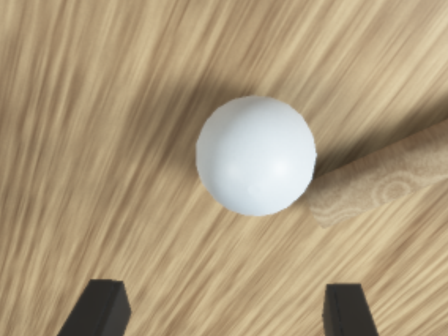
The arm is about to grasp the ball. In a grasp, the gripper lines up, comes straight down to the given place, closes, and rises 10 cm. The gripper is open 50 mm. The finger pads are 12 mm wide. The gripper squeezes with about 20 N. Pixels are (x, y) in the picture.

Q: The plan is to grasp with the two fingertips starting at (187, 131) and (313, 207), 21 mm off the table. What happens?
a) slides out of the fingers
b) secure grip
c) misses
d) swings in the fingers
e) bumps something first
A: b
